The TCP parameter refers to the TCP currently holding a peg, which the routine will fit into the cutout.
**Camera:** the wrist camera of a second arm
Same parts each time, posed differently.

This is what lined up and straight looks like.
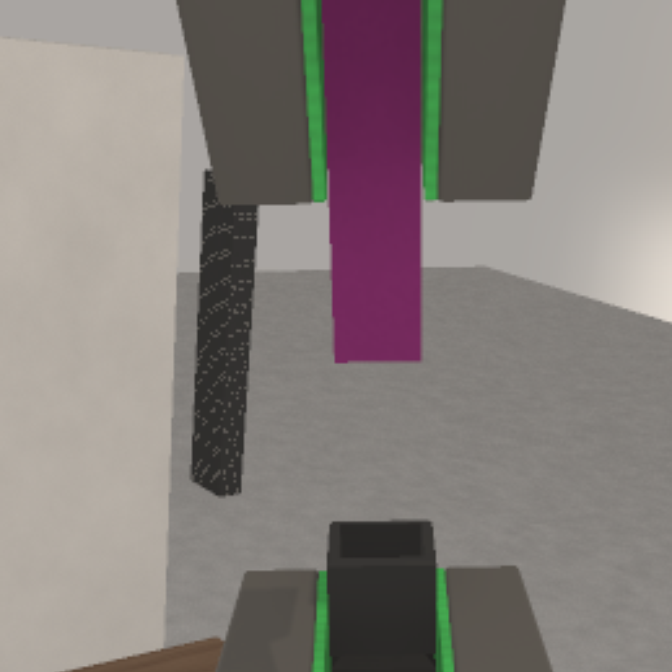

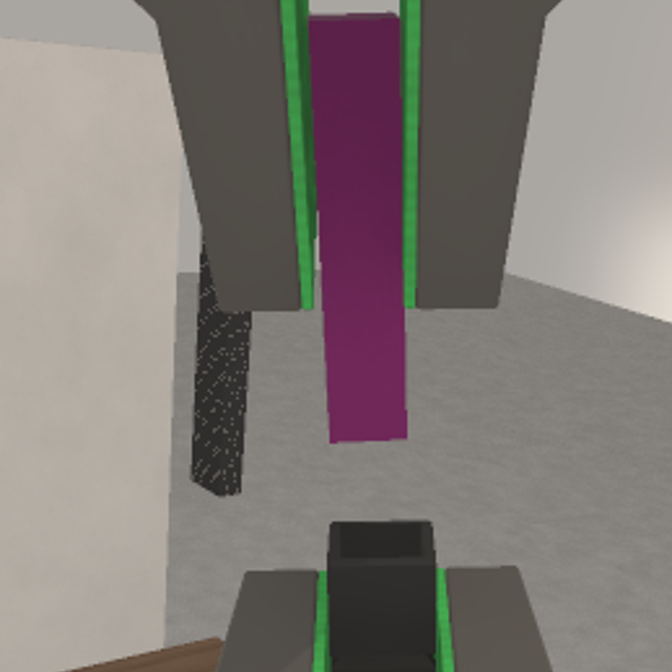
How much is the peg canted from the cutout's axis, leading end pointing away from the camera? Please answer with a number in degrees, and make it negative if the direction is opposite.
1.6
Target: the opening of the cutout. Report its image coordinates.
(381, 540)

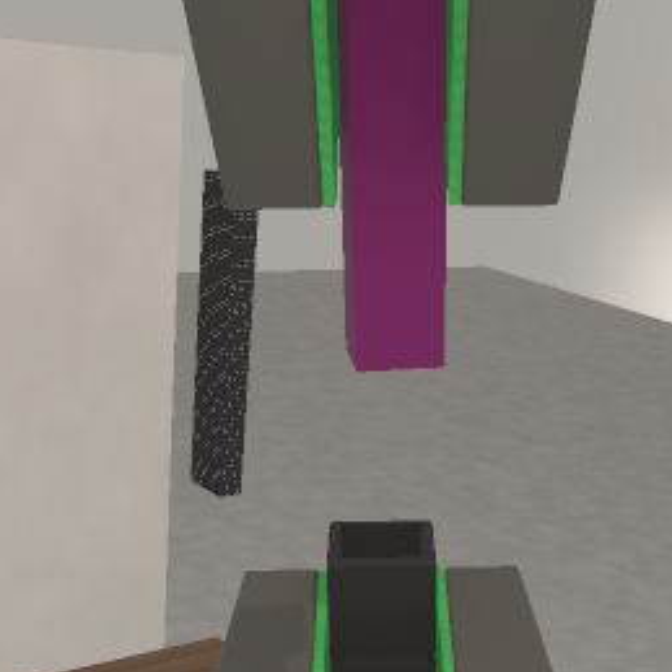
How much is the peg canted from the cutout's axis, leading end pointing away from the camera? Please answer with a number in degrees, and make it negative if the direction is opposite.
0.0
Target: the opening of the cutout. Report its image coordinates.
(381, 540)

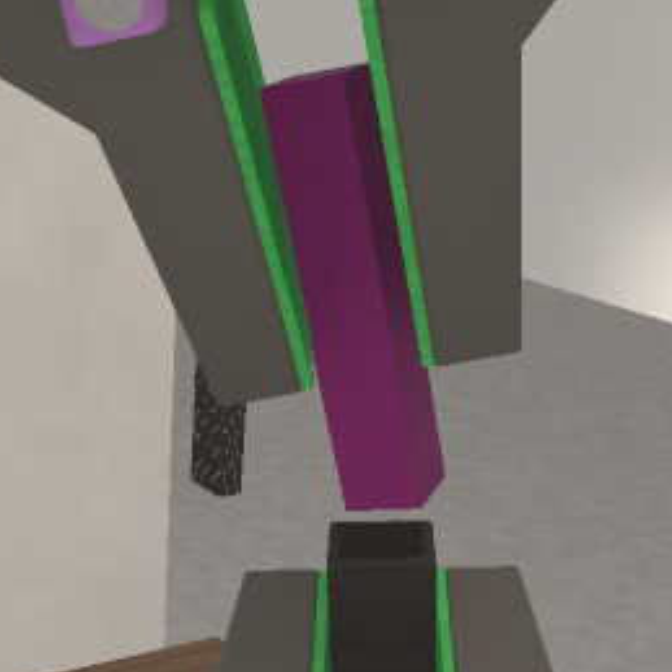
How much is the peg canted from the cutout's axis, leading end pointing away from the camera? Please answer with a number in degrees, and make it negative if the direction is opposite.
-0.1
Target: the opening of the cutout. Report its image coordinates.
(381, 540)

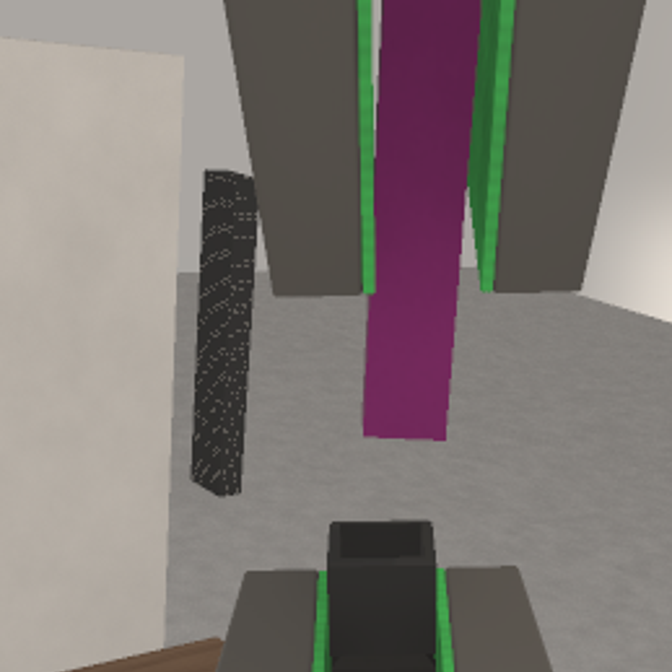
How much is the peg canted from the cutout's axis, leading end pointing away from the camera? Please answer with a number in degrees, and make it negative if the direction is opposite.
-0.3
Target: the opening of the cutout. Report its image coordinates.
(381, 540)

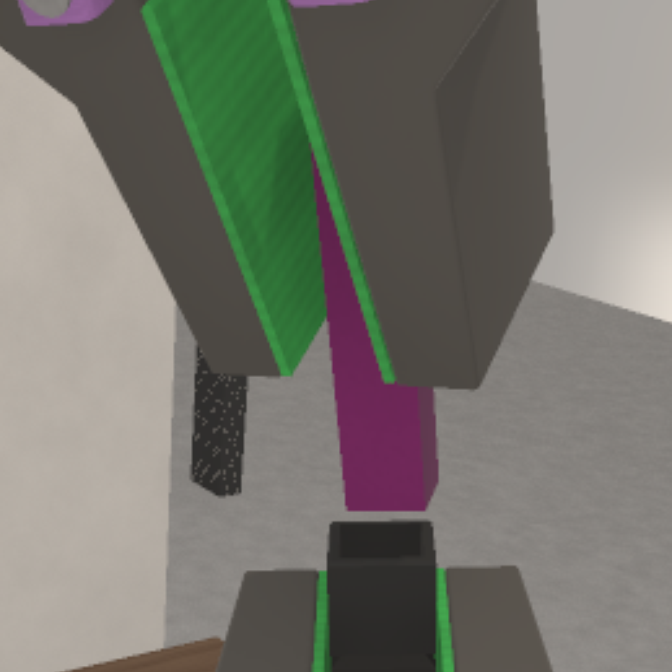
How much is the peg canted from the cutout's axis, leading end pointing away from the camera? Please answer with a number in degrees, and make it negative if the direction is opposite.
0.1
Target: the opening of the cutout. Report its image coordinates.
(381, 540)
